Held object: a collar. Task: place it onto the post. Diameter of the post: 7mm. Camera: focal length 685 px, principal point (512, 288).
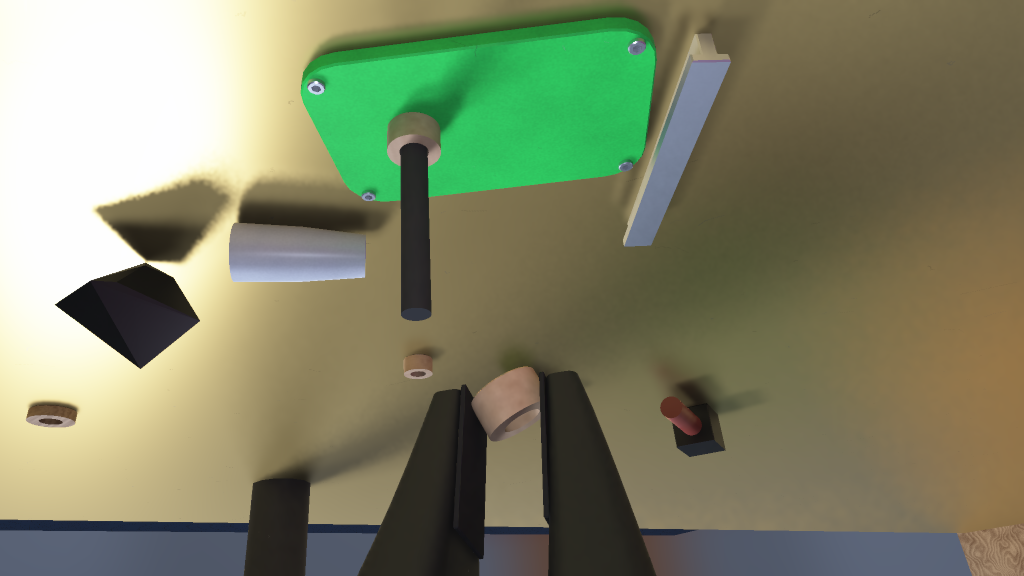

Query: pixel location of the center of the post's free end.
(416, 314)
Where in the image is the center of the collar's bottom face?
(502, 387)
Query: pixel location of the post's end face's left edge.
(401, 315)
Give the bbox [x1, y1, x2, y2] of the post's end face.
[401, 307, 431, 320]
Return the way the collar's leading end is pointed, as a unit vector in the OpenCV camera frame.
[-0.50, -0.76, 0.41]
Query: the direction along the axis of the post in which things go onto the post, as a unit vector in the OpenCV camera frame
[-0.08, -0.88, 0.46]
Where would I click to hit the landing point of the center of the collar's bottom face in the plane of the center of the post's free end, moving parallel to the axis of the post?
(494, 275)
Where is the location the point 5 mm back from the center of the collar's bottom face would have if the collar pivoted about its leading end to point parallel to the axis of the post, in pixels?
(503, 412)
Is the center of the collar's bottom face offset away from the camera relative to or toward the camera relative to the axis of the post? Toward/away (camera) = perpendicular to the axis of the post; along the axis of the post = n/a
Toward
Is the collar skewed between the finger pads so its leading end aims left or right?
Left
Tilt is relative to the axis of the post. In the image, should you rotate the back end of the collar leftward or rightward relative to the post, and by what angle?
Leftward, 25°
